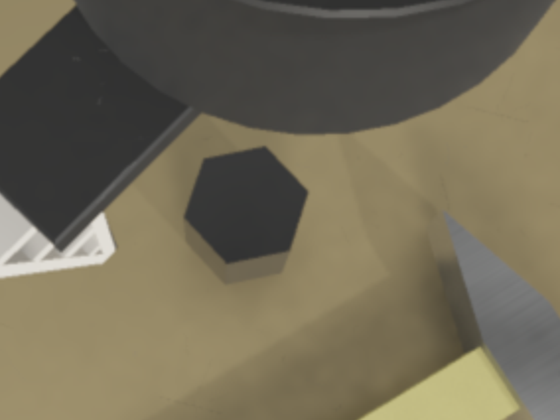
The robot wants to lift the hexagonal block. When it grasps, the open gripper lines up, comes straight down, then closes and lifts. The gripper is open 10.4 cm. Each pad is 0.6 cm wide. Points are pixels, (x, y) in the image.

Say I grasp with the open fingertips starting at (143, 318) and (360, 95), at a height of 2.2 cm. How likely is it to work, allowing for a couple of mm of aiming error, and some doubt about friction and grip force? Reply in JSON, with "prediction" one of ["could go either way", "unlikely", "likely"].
{"prediction": "likely"}
